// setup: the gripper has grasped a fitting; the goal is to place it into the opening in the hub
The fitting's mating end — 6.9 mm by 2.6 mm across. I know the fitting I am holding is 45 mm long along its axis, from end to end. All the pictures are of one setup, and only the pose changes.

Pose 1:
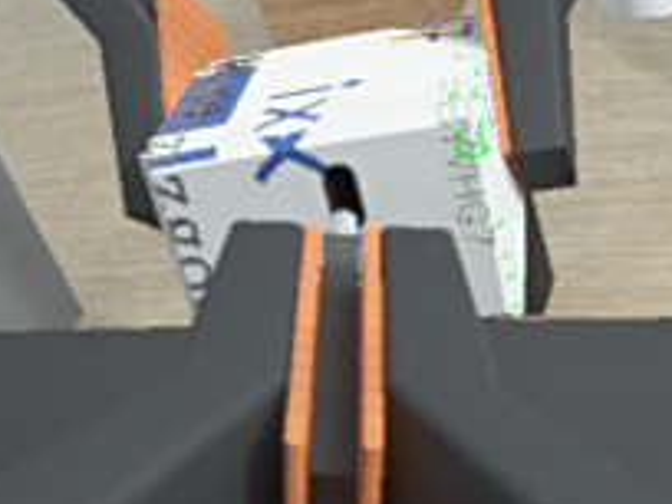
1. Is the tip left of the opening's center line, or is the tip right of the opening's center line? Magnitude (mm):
right, 1.0 mm

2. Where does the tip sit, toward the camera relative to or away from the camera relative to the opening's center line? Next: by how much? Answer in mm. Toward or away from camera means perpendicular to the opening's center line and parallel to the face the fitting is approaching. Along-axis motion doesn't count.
away, 0.8 mm

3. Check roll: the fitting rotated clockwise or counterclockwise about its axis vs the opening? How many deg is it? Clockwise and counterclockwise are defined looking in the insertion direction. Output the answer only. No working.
clockwise, 15.4°

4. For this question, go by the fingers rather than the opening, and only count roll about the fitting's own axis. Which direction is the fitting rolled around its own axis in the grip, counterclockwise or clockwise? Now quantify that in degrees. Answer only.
0.0°

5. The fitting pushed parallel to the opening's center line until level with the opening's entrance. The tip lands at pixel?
(351, 206)

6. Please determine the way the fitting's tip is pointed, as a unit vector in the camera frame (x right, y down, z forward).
[0.02, -0.55, 0.83]

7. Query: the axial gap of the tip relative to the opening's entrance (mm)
7.5 mm

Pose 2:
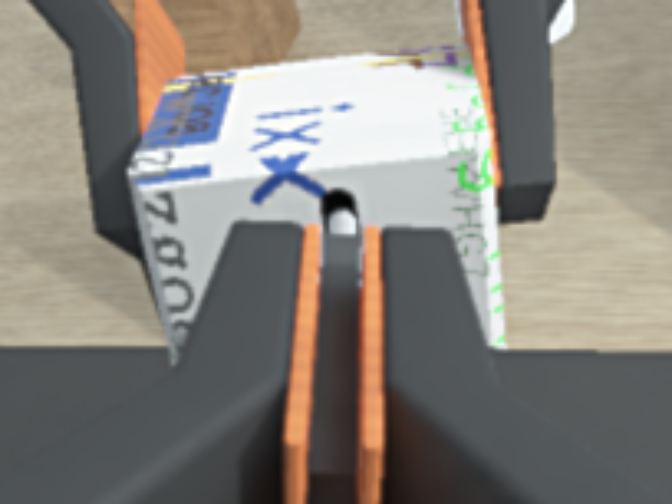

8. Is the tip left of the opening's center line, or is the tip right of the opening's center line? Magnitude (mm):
right, 0.2 mm

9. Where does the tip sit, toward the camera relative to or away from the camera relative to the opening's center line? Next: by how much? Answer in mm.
0.0 mm

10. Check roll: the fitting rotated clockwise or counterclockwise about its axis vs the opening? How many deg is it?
clockwise, 9.5°

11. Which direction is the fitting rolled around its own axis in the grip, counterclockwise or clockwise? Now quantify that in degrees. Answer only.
0.0°

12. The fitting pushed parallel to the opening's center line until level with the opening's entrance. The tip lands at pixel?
(342, 223)

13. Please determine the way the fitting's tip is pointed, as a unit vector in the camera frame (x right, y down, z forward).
[0.02, -0.55, 0.83]

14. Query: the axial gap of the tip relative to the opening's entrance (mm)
3.9 mm

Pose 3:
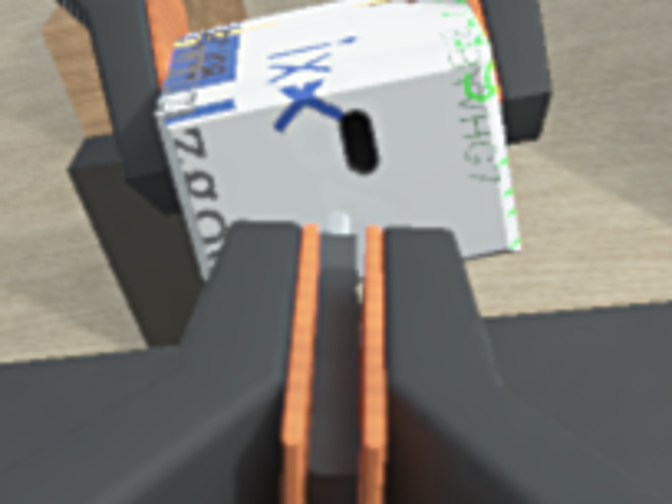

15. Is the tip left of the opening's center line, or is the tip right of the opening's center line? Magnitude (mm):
left, 3.6 mm

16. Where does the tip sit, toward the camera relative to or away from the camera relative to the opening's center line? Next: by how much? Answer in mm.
away, 3.6 mm

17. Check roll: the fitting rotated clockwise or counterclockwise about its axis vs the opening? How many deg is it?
clockwise, 13.6°

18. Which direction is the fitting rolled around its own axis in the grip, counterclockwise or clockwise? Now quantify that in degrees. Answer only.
0.0°

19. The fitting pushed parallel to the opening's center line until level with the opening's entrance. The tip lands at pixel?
(330, 176)

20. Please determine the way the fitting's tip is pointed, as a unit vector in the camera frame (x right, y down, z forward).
[0.00, -0.55, 0.83]

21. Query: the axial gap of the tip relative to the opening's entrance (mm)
16.1 mm

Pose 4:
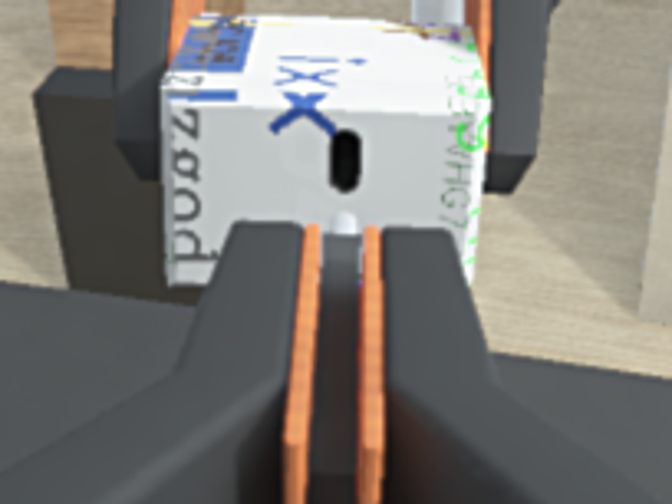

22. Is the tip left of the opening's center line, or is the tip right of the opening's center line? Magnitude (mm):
0.0 mm

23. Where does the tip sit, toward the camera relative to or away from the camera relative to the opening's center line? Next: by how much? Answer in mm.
0.0 mm

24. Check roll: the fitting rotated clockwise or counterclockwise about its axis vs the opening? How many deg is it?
0.0°

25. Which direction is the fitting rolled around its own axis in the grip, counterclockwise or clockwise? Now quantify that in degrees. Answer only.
0.0°

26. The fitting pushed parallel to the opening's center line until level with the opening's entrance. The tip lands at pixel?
(345, 161)

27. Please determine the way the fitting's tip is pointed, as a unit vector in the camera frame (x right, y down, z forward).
[0.02, -0.55, 0.83]

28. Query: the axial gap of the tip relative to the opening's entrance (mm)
19.9 mm
